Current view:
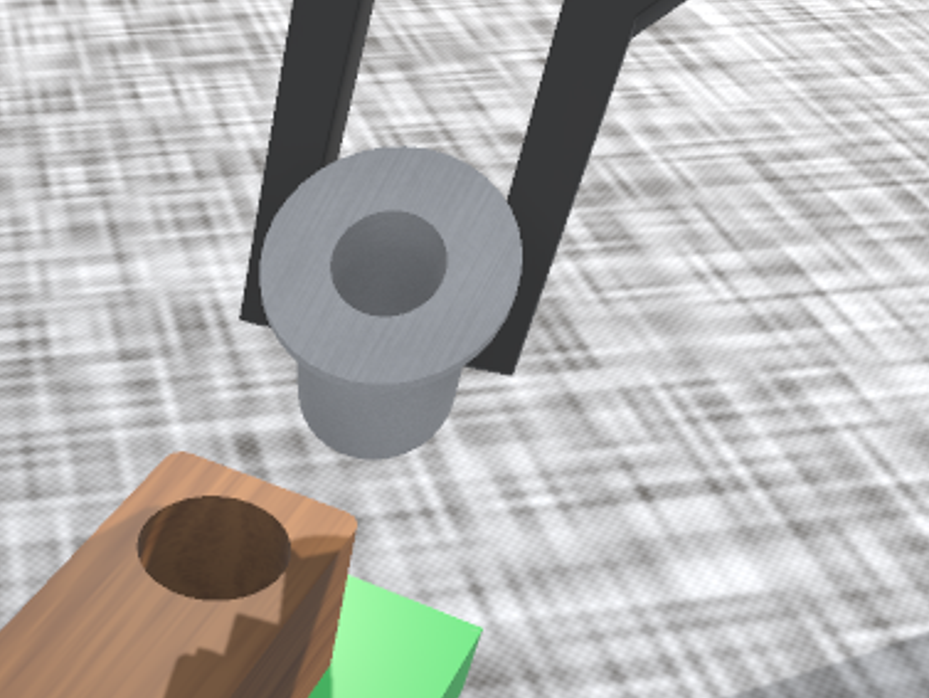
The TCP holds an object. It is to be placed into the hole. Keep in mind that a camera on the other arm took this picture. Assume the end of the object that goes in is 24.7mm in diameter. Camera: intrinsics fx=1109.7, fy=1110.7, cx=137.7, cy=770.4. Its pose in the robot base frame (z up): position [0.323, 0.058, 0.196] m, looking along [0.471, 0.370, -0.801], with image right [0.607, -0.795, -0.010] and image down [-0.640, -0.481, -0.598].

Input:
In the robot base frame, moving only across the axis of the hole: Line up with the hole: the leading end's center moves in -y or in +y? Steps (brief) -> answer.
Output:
Move right ≈ -22.7 mm, along [0.47, -0.88, 0.00]
Move away from the camera ≈ -19.9 mm, along [0.88, 0.47, 0.00]
y: -22.7 × -0.88 + -19.9 × 0.47 = 10.6 mm
Final answer: +y
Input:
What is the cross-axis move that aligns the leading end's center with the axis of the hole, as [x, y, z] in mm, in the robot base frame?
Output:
[-28.2, 10.6, 0.0]
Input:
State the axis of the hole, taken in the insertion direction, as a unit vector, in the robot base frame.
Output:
[0.00, 0.00, -1.00]
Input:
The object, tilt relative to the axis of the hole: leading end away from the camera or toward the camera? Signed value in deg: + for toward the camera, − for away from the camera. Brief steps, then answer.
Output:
If it were straight, the object would be seen about 57° from end-on
It's seen about 27° from end-on
Its back end leans 57 - 27 = 30° toward the camera, so its leading end points away from the camera
Final answer: -30
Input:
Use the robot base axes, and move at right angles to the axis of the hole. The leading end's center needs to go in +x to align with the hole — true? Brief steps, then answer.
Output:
Move right ≈ -22.7 mm, along [0.47, -0.88, 0.00]
Move away from the camera ≈ -19.9 mm, along [0.88, 0.47, 0.00]
x: -22.7 × 0.47 + -19.9 × 0.88 = -28.2 mm
Final answer: No
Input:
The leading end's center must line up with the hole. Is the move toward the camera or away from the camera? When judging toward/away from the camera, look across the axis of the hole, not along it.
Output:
Toward
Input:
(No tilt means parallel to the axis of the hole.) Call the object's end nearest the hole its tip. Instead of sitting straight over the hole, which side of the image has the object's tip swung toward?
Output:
Right
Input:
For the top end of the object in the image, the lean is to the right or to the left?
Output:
left
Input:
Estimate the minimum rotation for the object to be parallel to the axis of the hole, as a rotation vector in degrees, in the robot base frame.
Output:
[-10, 28, 0]
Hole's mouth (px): (213, 546)
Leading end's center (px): (376, 386)
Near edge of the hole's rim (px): (204, 600)
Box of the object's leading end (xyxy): [298, 313, 456, 459]
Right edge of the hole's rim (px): (290, 554)
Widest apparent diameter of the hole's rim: 154 px
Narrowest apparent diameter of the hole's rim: 104 px
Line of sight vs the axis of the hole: 48°
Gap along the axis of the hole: 18.8 mm
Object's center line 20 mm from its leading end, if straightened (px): (398, 264)
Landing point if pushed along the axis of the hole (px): (358, 481)
